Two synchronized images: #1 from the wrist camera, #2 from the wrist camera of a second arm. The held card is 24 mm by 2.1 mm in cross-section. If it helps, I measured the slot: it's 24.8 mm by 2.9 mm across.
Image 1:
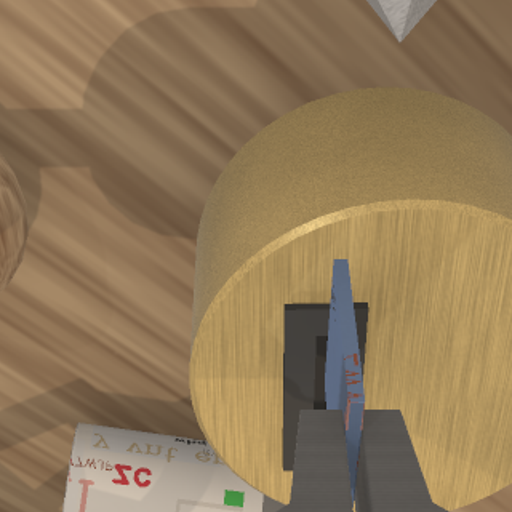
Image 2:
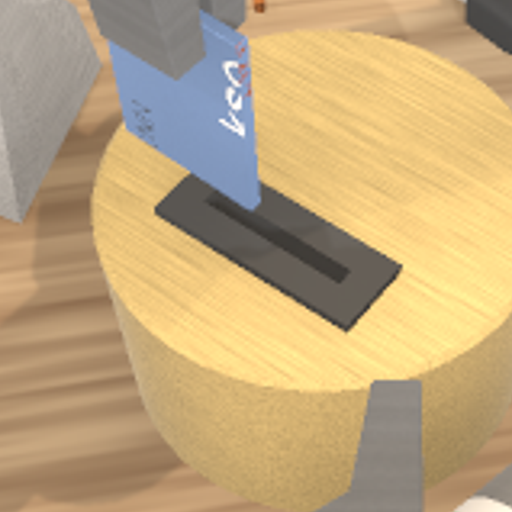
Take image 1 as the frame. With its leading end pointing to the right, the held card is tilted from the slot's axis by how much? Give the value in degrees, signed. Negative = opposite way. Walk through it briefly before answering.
Leading end at (335, 323)
30 mm back along its center line: (348, 458)
If it were straight, that would be at (350, 453)
The difference has a component of 1.7 px to the left
At about 7.42 px/mm, that's 1.7 / 7.42 = 0.2 mm
Its rear end leans asin(0.2 / 30) = 0° that way
Final answer: 0

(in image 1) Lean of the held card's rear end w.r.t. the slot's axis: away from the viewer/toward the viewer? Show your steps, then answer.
Leading end at (335, 323)
30 mm back along its center line: (348, 458)
If it were straight, that would be at (350, 453)
The difference has a component of 4.7 px away from the viewer
At about 5.38 px/mm, that's 4.7 / 5.38 = 0.9 mm
Its rear end leans asin(0.9 / 30) = 2° that way, so its leading end points toward the viewer
Final answer: Away

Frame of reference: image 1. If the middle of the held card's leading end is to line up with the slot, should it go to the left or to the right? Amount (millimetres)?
3.2 mm left

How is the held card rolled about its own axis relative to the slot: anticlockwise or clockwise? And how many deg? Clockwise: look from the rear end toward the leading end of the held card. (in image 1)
1° clockwise

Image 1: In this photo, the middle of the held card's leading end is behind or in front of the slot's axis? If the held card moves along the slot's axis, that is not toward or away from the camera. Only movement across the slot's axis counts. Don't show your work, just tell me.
In front

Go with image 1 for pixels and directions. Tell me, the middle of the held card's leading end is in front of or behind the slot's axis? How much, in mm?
16.2 mm in front
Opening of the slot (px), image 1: (322, 395)
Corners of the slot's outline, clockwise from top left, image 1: (316, 336), (334, 335), (328, 449), (312, 450)
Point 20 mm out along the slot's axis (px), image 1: (330, 478)
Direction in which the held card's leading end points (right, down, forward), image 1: [0.00, -0.71, 0.71]
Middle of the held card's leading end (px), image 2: (192, 166)
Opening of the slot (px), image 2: (276, 235)
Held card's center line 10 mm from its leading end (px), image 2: (185, 119)
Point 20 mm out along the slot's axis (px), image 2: (267, 139)
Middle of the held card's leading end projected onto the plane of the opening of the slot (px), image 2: (194, 177)
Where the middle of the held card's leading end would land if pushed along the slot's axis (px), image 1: (334, 314)
